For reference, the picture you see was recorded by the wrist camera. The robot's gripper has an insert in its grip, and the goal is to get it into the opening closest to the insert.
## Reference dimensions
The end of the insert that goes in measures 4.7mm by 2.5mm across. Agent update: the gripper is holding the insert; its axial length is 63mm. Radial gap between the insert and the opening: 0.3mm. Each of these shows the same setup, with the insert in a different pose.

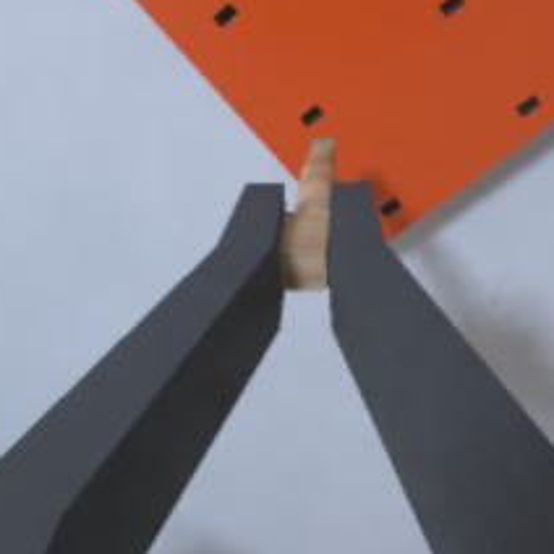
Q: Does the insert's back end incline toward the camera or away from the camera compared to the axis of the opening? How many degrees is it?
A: Toward, 2°
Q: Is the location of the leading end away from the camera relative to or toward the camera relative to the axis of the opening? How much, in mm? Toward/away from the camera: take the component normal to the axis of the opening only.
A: Toward, 1 mm

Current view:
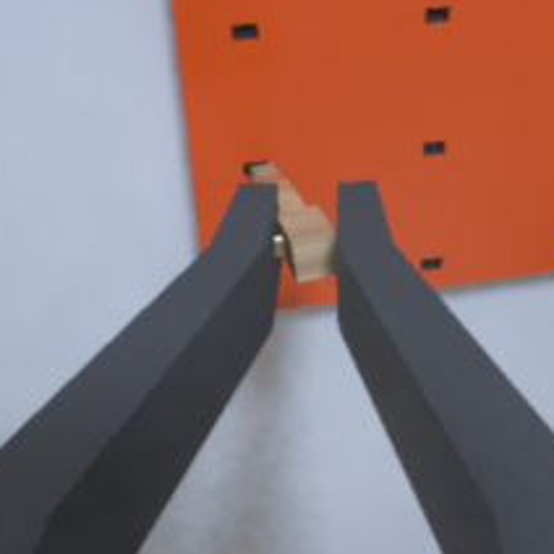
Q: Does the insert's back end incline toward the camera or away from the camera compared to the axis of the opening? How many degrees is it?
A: Toward, 11°

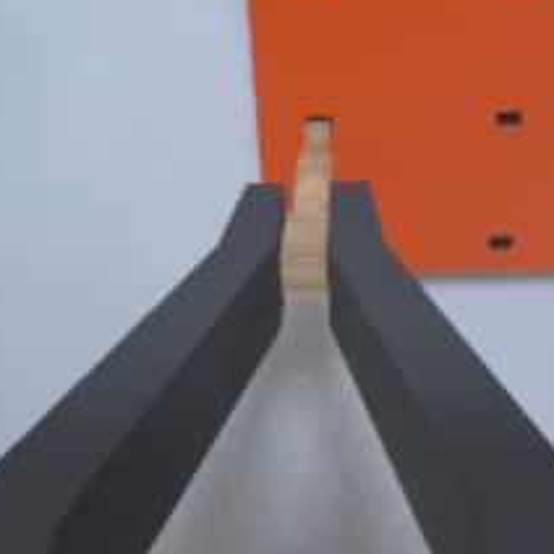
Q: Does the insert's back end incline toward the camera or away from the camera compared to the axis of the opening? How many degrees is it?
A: 0°
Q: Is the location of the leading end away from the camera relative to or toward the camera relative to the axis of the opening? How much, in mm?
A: 0 mm
